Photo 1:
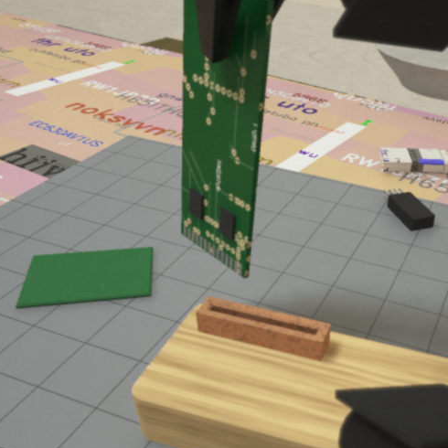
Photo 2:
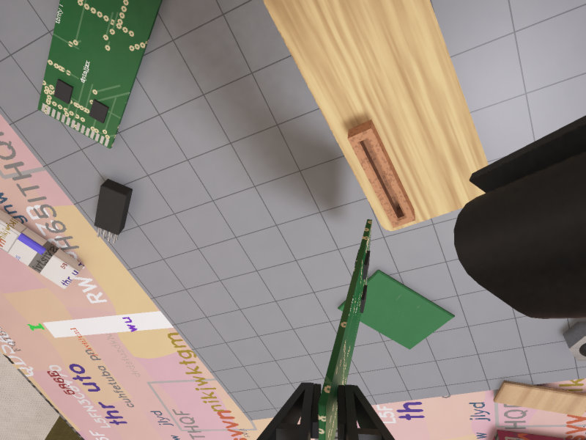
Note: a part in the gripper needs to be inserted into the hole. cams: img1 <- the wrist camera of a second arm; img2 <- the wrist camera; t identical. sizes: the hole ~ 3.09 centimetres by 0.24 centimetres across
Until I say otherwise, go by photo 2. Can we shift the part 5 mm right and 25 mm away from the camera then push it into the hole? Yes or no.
No. That move goes the wrong way. Swing the part's rear end 7.3° right and 2.0° away from the camera, pivoting on its tip. Twist it 27.4° counterclockwise, as seen from its rear end. Shift the part 5 mm right and 25 mm toward the camera. Then guide it straight in.
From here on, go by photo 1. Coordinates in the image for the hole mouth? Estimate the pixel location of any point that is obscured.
[263, 318]
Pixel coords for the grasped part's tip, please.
[213, 255]
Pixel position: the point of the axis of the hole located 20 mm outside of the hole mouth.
[261, 257]
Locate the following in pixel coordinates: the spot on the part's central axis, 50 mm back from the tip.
[222, 77]
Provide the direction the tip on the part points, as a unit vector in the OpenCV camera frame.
[-0.16, 0.81, 0.56]
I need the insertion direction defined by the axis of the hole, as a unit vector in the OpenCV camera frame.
[-0.05, 0.78, 0.63]
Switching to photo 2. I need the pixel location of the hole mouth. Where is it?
[383, 181]
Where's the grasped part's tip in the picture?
[366, 256]
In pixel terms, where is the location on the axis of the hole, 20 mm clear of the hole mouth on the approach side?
[384, 216]
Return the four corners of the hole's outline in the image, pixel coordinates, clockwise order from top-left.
[359, 142], [366, 139], [404, 216], [397, 219]
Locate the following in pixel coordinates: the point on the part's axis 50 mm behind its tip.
[338, 374]
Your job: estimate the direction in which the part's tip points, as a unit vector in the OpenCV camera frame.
[0.28, -0.53, 0.80]
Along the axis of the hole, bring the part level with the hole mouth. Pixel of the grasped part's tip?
[367, 244]
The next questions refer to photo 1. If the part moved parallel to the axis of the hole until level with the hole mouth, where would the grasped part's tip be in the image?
[215, 272]
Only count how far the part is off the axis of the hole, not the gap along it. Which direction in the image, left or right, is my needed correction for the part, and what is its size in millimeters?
Right, 13 mm
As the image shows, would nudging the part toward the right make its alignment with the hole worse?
No
